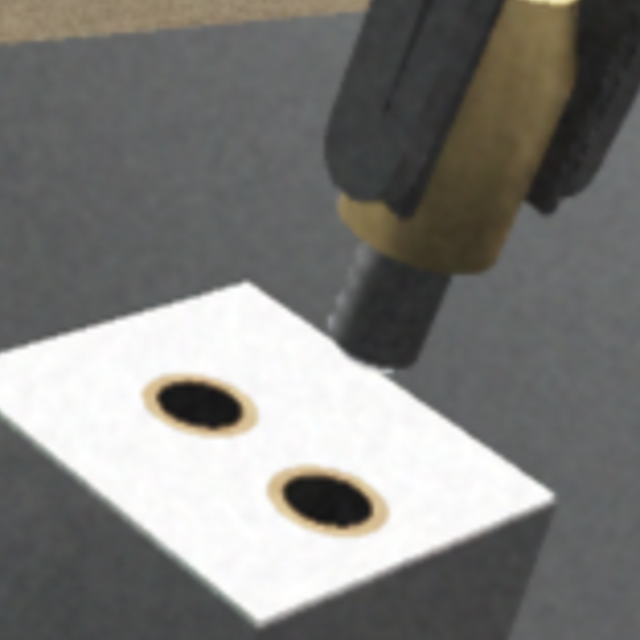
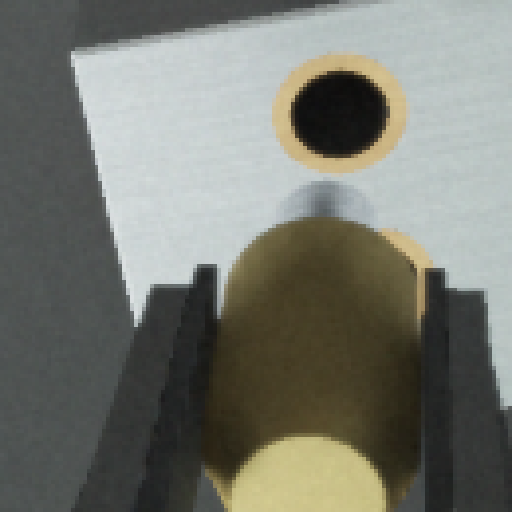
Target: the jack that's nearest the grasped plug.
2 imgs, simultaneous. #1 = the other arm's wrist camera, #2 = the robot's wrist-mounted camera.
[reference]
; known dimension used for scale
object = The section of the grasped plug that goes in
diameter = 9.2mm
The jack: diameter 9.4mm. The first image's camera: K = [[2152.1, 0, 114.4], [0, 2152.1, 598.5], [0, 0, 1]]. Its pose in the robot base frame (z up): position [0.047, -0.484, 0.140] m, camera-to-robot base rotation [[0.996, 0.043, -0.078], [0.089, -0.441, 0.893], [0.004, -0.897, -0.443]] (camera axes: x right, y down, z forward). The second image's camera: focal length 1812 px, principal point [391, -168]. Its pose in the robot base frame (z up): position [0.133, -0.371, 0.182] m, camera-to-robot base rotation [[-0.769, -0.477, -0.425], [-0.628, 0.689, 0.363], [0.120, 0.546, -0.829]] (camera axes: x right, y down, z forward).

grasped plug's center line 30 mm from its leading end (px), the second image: [313, 422]
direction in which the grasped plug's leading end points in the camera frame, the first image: [-0.27, 0.76, 0.59]
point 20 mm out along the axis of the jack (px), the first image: [376, 328]
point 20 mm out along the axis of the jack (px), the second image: [353, 226]
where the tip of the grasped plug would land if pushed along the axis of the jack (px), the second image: [319, 135]
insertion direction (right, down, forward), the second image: [-0.08, -0.32, 0.94]
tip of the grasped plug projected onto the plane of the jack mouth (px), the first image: [331, 485]
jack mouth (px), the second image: [339, 114]
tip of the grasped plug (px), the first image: [367, 354]
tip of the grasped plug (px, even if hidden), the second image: [327, 221]
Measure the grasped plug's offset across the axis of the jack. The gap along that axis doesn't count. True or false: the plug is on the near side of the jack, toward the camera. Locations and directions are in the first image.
False
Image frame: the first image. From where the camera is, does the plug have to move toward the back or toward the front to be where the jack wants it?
front
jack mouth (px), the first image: [327, 500]
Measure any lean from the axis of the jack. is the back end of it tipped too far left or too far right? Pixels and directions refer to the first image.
right
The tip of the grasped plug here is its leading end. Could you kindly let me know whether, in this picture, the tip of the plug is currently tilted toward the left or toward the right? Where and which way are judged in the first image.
The tip is tilted toward the left.
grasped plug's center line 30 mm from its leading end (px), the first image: [481, 72]
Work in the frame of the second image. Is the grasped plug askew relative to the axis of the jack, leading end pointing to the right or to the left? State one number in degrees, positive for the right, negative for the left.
4
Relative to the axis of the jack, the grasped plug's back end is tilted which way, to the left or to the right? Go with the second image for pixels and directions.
left
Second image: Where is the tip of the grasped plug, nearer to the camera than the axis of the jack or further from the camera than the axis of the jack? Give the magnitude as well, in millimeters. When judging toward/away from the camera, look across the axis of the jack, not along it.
further, 2.0 mm
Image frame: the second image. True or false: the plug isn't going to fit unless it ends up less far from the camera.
True
